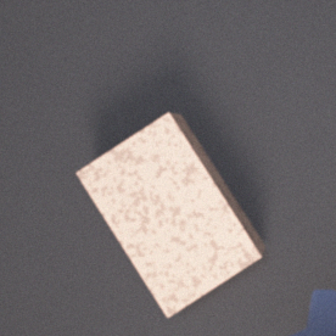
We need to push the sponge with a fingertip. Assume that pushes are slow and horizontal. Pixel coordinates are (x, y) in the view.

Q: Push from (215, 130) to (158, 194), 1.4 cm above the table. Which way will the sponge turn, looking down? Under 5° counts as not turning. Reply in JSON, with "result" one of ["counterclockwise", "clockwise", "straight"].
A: {"result": "counterclockwise"}
